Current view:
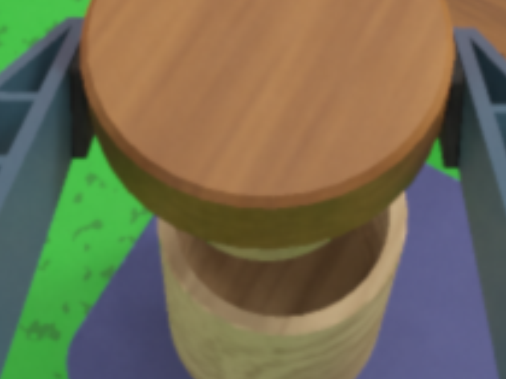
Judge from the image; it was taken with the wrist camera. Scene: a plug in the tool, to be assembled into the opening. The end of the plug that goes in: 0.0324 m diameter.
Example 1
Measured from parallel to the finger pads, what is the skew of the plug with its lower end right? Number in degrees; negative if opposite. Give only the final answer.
0
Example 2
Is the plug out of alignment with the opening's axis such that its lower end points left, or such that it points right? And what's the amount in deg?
Right, 1°
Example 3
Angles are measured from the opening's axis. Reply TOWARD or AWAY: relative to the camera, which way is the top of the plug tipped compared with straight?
AWAY
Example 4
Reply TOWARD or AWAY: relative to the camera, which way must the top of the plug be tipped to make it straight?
TOWARD
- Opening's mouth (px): [282, 208]
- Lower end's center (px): [268, 165]
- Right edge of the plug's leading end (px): [367, 170]
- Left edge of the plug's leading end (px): [169, 161]
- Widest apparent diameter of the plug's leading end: 198 px
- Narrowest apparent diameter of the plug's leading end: 179 px
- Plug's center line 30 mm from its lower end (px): [268, 51]
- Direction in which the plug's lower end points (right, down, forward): [-0.04, 0.64, 0.77]
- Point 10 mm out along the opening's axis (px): [284, 181]
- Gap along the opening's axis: 17.4 mm
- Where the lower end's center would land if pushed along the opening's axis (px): [266, 213]
